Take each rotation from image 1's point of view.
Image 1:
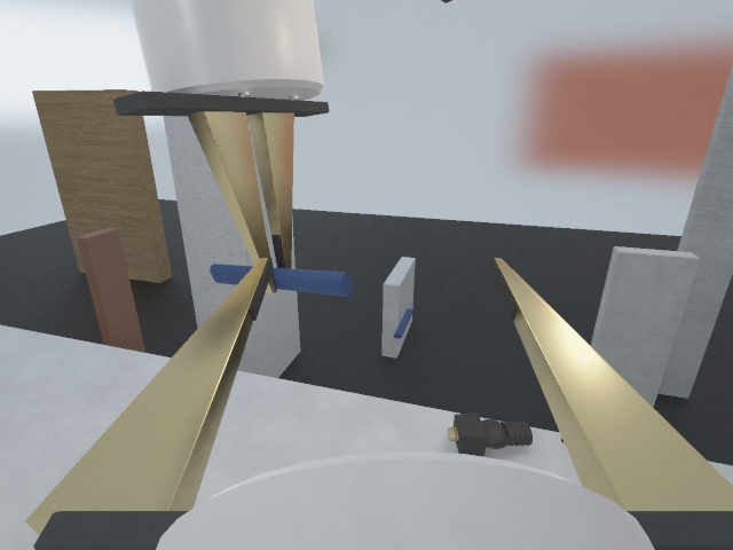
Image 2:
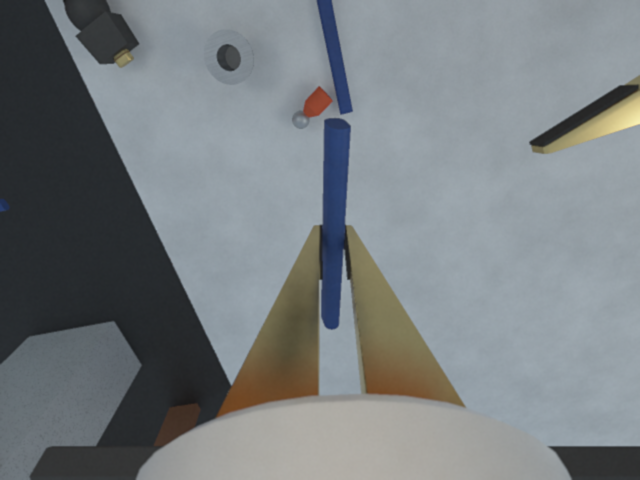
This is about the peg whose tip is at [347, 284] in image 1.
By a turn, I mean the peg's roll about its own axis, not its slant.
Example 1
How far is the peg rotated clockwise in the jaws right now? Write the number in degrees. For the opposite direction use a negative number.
-15
